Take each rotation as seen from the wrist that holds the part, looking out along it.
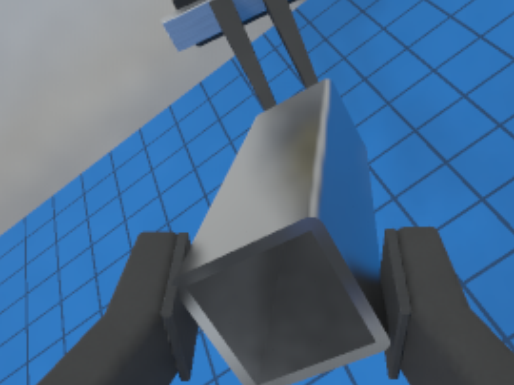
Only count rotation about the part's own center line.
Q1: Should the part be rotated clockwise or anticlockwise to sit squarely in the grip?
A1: Clockwise
